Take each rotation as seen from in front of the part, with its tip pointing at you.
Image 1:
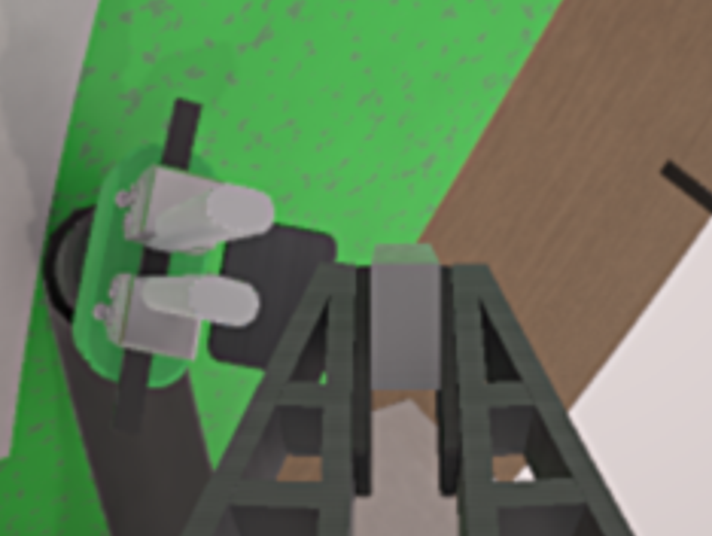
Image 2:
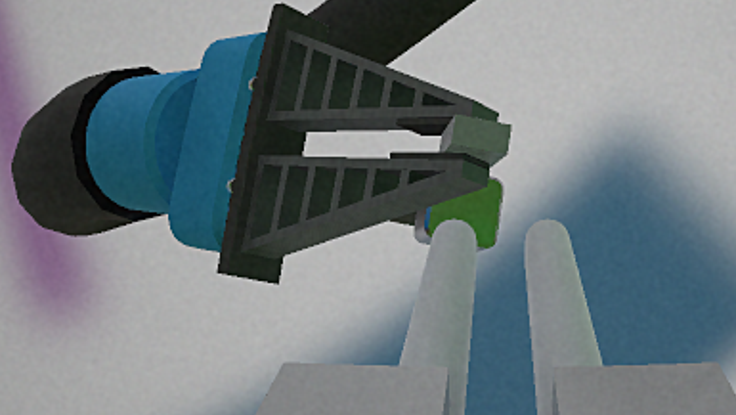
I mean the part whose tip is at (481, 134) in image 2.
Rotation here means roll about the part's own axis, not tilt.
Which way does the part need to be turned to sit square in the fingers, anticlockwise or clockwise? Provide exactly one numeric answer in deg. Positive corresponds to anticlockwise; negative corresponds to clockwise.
0
